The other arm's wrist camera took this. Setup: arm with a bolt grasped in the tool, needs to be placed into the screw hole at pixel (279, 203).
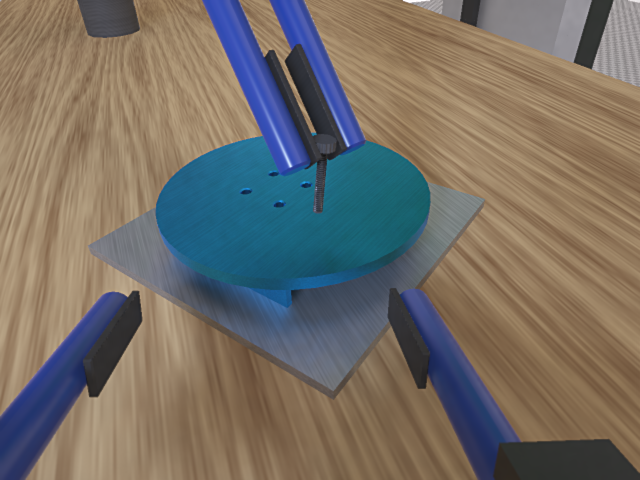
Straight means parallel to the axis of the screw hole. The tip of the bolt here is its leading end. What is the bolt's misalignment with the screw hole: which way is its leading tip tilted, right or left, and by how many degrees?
Left, 6 degrees
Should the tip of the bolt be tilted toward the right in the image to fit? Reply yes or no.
yes
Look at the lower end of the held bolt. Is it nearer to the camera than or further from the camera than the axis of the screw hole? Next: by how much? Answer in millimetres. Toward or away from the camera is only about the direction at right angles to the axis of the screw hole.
25.9 mm nearer
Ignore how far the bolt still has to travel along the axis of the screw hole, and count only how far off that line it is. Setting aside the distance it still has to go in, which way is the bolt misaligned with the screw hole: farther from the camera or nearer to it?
Nearer
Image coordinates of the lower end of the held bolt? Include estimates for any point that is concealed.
[317, 211]
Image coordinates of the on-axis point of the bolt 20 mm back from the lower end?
[321, 166]
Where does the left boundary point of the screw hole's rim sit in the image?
[273, 204]
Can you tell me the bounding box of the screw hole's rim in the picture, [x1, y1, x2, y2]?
[273, 201, 284, 206]
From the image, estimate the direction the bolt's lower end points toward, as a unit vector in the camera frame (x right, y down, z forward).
[-0.08, 0.82, 0.57]
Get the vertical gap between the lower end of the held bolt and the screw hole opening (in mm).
11.8
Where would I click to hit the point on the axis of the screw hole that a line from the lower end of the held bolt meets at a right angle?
[276, 181]
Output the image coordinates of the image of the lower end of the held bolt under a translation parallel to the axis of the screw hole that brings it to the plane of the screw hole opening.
[318, 234]
